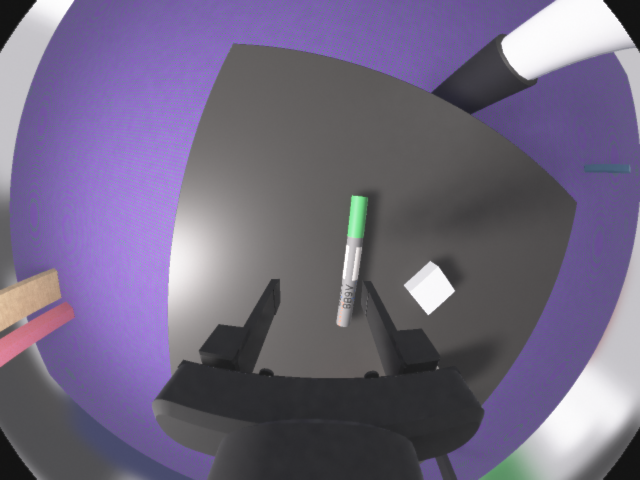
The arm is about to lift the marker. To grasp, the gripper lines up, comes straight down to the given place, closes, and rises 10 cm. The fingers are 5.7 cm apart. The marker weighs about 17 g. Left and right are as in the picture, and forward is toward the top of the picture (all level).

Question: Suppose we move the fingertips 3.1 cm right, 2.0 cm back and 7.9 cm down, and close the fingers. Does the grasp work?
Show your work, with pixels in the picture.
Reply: Open fingertips: (324, 278) and (377, 278)
Their height above the table: 0.8 cm
Way in: clear.
The fingers overlap it by 0.8 cm from their tips.
Width at the pads: 1.6 cm
Once gripped, the pads press on it about 5° from head-on.
Weight: about 17 g
Center of mass: (351, 264), 1.5 cm horizontally from the middle of where it's gripped
The pads can hold that.
Answer: Yes.

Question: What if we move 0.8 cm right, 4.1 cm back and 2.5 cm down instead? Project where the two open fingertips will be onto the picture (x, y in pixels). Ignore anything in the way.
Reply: (297, 321) and (362, 322)

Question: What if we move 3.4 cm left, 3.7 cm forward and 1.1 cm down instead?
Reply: (236, 235) and (313, 237)
